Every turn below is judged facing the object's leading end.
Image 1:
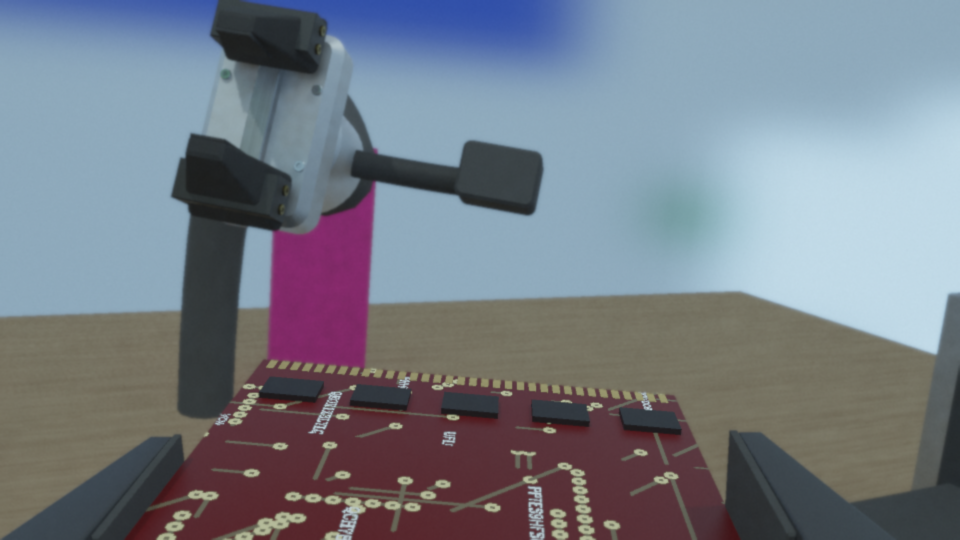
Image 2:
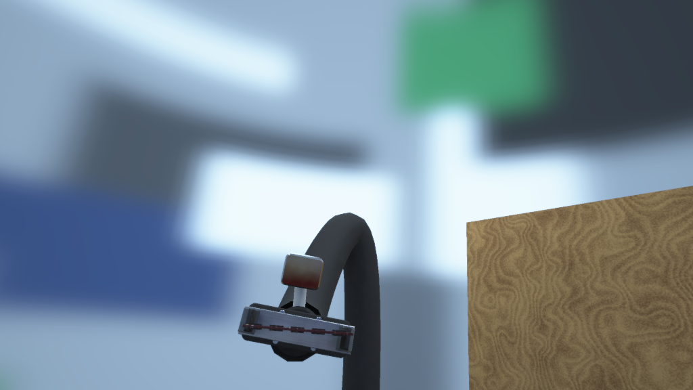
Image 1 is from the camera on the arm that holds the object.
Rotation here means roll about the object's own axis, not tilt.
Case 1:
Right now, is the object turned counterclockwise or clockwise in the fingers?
counterclockwise

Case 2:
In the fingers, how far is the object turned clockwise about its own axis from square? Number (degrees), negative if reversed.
-6
